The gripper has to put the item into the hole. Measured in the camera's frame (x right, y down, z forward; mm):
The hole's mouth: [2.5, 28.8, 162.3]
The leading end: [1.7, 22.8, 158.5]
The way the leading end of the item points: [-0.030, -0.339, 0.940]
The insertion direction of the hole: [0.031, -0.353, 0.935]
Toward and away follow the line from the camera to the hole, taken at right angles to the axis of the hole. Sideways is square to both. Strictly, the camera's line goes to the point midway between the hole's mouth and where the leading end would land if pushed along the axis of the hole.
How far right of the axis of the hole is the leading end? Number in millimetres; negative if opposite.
-1
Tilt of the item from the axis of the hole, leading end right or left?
left
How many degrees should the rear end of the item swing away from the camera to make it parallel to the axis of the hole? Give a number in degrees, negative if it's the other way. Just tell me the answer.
1
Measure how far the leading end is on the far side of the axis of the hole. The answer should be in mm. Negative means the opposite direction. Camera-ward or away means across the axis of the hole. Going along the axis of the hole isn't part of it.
-7
